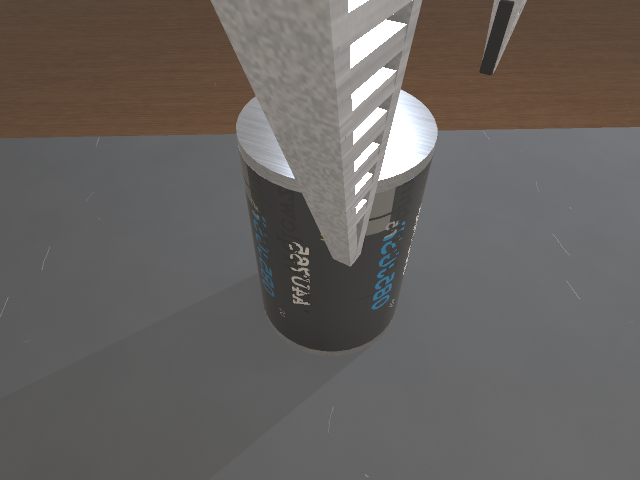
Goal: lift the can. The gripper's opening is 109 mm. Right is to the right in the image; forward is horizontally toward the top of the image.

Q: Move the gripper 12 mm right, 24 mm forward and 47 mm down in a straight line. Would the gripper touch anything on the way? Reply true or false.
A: false
